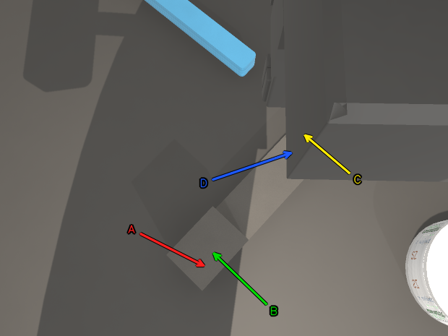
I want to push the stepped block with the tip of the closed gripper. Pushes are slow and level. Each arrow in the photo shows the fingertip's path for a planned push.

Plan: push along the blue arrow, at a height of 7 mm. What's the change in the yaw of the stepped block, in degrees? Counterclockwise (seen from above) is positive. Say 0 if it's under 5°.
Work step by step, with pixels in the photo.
The push goes from [212, 179] to [290, 153].
In the photo, it goes mostly right.
The center of mass is at [239, 215].
The push's line passes above the center of mass.
Pushing right, above the center of mass, turns it clockwise.
Answer: -13
